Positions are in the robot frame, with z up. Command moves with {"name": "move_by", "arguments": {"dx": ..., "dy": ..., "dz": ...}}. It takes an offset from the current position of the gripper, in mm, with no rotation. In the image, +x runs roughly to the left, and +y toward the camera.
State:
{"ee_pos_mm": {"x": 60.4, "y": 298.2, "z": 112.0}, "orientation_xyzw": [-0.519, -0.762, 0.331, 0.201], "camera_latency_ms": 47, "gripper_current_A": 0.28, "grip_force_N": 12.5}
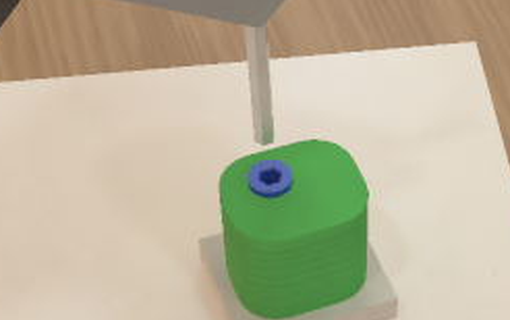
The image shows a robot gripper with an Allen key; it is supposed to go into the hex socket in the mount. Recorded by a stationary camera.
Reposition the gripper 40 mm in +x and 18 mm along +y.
{"name": "move_by", "arguments": {"dx": 40.0, "dy": 18.0, "dz": 0.0}}

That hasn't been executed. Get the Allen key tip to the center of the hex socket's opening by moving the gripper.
{"name": "move_by", "arguments": {"dx": -1.0, "dy": 2.5, "dz": -11.4}}
